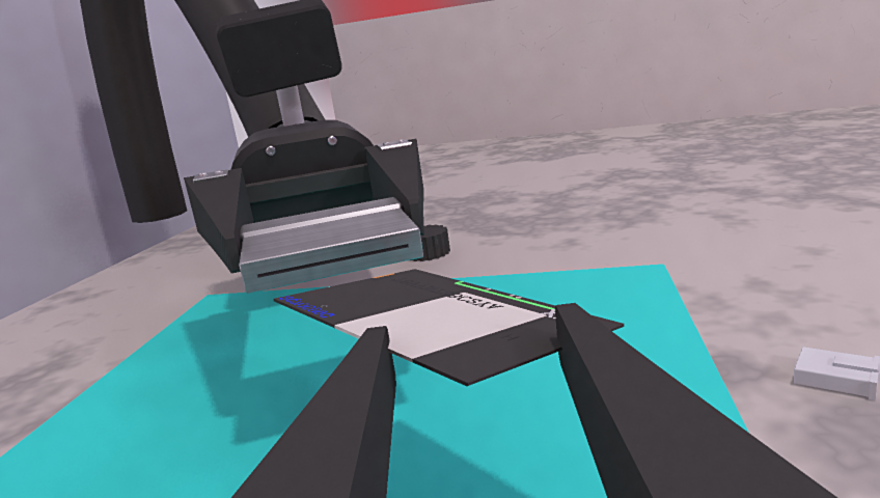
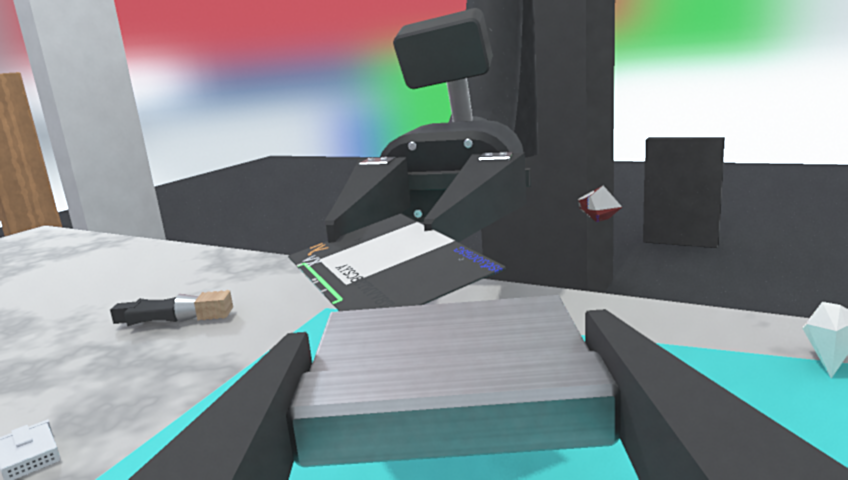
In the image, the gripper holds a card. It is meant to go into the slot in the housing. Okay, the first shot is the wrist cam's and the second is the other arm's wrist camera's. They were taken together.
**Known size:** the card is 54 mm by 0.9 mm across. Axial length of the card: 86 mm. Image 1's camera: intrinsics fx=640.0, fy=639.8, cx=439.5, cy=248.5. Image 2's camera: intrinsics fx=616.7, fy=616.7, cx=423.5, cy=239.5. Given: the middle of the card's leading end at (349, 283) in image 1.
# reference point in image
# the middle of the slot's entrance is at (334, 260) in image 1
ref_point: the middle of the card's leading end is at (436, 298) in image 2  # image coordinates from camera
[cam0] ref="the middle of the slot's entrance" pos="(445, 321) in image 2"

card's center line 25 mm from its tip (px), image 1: (395, 298)
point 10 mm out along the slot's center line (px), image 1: (337, 268)
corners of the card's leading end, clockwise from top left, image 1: (277, 297), (411, 269), (411, 271), (277, 300)
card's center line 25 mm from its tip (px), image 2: (403, 275)
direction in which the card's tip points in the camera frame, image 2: [0.44, 0.24, -0.86]
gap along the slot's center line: 22.2 mm
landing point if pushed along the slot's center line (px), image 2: (437, 328)
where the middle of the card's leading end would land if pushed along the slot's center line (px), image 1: (342, 264)

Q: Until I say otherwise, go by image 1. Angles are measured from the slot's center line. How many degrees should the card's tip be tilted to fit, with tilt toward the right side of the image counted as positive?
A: 26.1°

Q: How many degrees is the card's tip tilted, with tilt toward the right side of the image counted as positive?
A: -26.1°

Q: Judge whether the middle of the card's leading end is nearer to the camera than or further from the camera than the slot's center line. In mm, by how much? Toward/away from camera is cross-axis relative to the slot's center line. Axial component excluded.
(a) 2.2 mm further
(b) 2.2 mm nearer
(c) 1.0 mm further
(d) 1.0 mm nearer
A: a

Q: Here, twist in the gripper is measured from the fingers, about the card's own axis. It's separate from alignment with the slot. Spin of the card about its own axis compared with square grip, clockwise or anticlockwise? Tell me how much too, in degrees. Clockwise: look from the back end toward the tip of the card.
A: 8.1 degrees clockwise

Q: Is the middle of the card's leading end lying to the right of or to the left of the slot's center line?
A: right

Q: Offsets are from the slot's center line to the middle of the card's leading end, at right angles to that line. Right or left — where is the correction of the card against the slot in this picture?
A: Left

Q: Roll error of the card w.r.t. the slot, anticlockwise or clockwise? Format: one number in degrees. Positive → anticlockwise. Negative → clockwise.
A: -8.8

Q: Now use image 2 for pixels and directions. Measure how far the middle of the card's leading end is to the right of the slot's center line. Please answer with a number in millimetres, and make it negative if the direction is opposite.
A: -2.4

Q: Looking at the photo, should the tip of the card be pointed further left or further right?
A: It should be pointed further left.

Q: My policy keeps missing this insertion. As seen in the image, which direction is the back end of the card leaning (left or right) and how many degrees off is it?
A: Left, 26.3 degrees
